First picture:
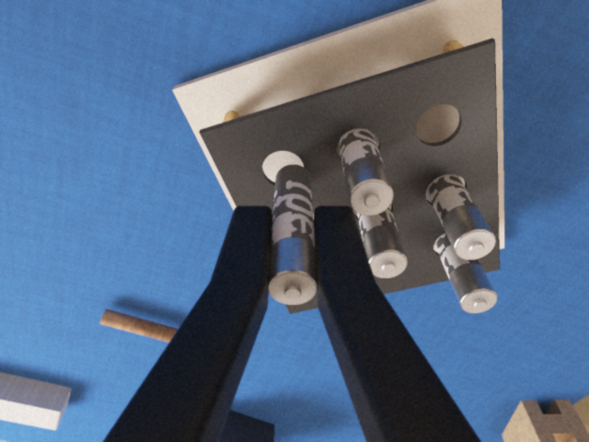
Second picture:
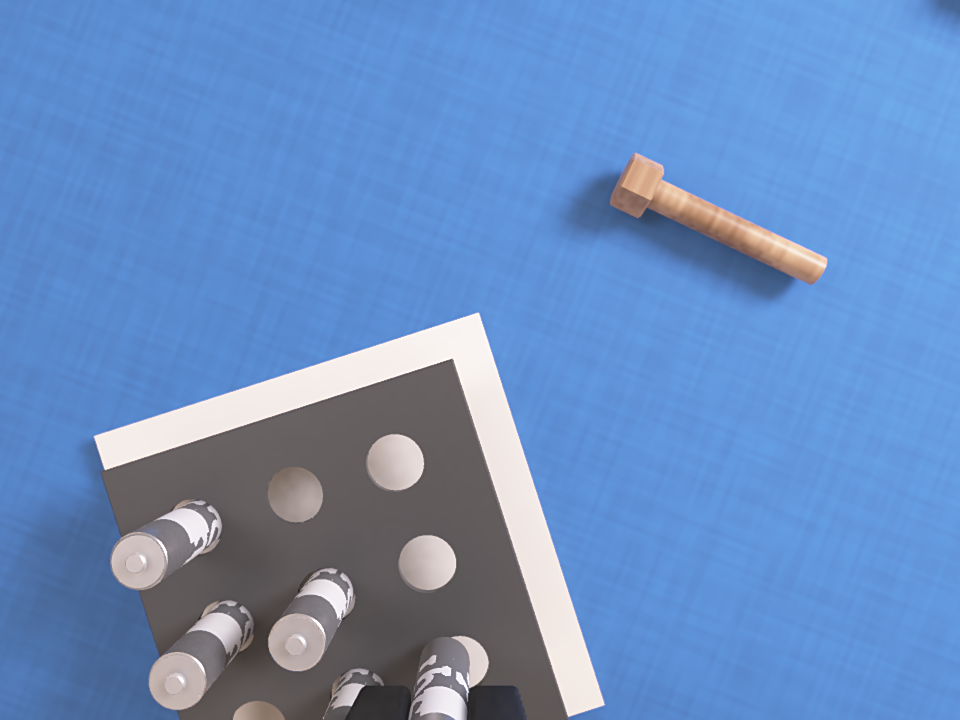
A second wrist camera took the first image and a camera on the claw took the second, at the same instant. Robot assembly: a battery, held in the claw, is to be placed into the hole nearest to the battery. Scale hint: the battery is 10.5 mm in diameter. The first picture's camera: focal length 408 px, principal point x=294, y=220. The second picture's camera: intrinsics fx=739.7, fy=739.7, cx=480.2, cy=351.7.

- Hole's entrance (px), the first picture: x=283, y=169
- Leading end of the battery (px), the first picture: x=293, y=179
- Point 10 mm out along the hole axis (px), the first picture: x=282, y=188
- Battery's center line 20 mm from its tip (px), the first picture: x=293, y=220
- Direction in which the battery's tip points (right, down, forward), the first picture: [0.00, -0.61, 0.79]
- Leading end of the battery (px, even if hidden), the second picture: x=445, y=660
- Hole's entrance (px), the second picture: x=459, y=665
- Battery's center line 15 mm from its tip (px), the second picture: x=441, y=693
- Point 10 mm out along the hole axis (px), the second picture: x=458, y=686
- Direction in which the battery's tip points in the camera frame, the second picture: [0.00, 0.00, 1.00]
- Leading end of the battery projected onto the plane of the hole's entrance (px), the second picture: x=445, y=656
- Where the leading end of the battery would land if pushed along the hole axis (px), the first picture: x=293, y=175
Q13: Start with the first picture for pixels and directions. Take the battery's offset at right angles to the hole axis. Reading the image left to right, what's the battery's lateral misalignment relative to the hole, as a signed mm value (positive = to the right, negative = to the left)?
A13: +3.1 mm
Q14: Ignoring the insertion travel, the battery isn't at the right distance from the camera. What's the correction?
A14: Bring it closer to the camera.
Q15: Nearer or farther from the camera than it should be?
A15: farther
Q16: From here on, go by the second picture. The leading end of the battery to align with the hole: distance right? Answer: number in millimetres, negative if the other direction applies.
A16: 3.2
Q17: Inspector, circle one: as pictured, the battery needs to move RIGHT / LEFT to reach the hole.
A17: Right
